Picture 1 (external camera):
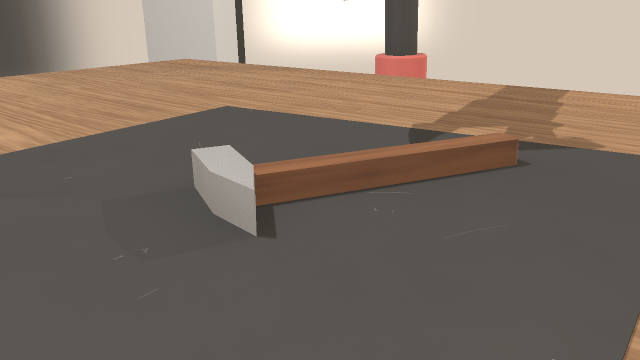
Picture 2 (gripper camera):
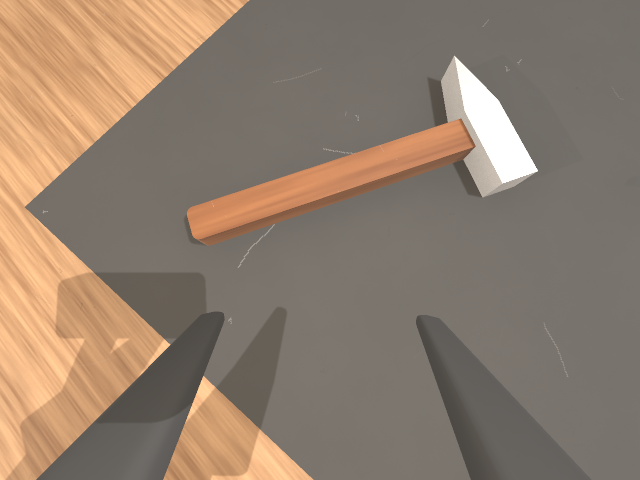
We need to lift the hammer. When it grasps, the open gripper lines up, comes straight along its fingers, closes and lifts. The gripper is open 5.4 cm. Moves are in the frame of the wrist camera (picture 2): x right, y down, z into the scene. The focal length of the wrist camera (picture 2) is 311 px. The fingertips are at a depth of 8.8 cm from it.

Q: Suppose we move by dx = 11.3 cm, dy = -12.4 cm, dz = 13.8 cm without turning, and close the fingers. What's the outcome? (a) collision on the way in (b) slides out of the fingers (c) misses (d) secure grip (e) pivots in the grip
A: d

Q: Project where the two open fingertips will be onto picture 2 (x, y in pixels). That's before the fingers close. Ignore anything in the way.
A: [438, 99] and [513, 100]

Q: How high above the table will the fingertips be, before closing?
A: 0.4 cm

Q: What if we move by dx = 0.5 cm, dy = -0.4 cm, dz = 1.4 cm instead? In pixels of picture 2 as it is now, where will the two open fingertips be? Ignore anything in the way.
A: [254, 293] and [419, 295]

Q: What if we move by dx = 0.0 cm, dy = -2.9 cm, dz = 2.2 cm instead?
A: [243, 219] and [397, 221]

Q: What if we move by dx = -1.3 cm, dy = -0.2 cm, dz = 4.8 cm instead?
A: [229, 285] and [353, 287]

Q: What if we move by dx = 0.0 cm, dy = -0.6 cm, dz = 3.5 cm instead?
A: [251, 279] and [388, 282]

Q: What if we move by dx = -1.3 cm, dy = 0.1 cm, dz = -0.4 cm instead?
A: [171, 322] and [371, 326]

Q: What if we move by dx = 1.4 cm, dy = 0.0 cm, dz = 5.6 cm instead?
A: [291, 286] and [408, 288]

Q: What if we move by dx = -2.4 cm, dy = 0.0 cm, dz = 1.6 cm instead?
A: [166, 305] and [328, 307]
